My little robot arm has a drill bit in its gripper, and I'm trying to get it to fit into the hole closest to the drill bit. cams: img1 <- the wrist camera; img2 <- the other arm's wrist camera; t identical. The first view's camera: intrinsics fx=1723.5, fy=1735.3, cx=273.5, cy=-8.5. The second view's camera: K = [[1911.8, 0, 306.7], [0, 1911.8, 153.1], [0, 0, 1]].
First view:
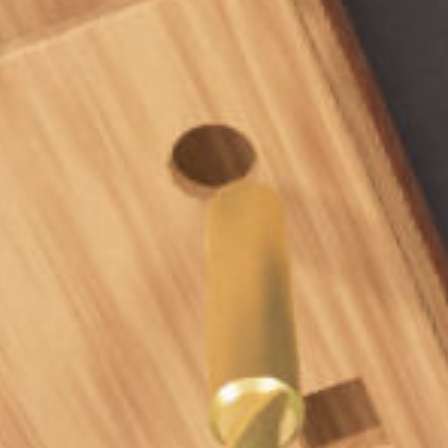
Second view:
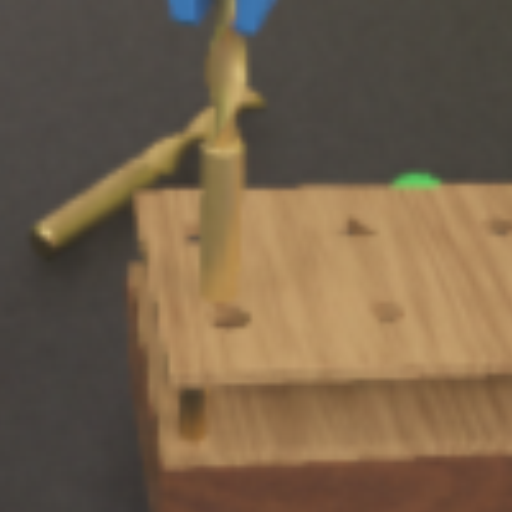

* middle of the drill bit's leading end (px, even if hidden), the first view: (245, 210)
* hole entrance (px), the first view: (213, 165)
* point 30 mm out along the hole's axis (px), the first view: (205, 353)
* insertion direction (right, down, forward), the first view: [-0.01, -0.38, 0.92]
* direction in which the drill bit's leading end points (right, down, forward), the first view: [-0.04, -0.40, 0.91]
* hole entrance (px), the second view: (228, 316)
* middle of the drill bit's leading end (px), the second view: (218, 296)
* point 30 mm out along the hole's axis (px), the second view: (237, 170)
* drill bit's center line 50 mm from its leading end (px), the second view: (226, 43)
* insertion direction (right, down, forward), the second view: [-0.07, 0.89, 0.45]
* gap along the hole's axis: 1.4 mm
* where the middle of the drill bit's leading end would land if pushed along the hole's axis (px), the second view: (217, 303)
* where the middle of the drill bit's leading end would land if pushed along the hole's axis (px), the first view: (245, 202)
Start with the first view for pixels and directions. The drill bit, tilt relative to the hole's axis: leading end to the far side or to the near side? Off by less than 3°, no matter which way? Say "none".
none
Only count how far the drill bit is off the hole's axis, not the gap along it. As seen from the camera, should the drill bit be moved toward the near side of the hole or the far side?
near
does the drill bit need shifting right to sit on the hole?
no
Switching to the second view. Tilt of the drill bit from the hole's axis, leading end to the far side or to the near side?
near side
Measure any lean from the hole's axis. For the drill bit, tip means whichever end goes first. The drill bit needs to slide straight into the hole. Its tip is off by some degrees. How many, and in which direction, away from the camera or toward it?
2 degrees, toward the camera.
